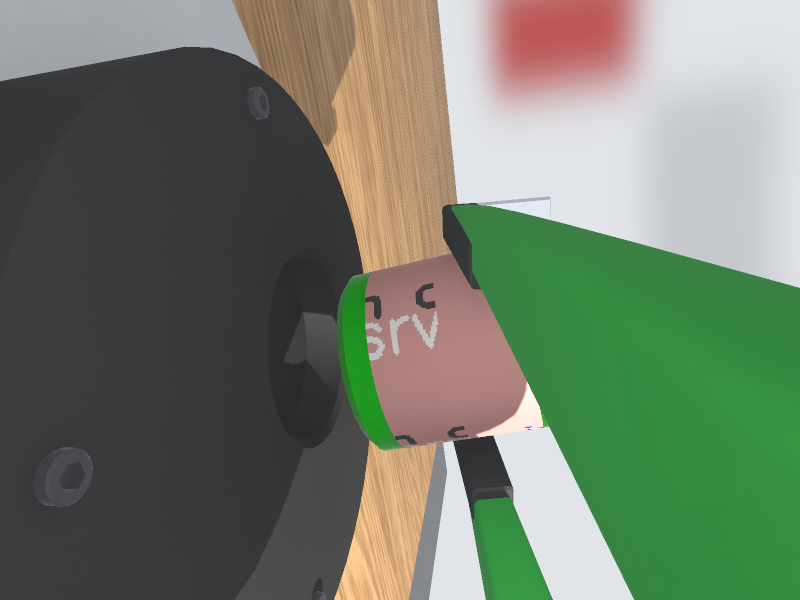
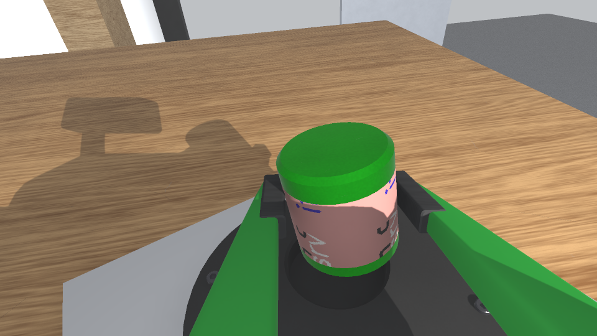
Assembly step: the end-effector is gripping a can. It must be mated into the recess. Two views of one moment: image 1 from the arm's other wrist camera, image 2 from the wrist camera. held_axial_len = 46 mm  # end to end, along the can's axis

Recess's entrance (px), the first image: (315, 345)
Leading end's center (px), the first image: (367, 362)
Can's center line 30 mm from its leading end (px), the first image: (492, 338)
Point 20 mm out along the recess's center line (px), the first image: (396, 343)
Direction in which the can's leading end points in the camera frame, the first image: [-0.96, 0.20, 0.21]
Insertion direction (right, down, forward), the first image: [-0.97, 0.05, 0.23]
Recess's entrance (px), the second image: (336, 258)
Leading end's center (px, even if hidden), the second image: (347, 238)
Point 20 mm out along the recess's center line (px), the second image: (336, 228)
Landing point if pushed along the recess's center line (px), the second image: (347, 256)
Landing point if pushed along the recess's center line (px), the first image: (320, 363)

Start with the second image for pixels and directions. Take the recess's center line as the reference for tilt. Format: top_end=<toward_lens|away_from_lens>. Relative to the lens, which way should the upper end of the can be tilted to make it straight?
top_end=toward_lens

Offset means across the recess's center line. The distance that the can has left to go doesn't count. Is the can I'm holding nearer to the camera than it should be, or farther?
It's farther than it should be.

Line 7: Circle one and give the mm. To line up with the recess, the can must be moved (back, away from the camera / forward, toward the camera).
Forward, toward the camera, 1.9 mm
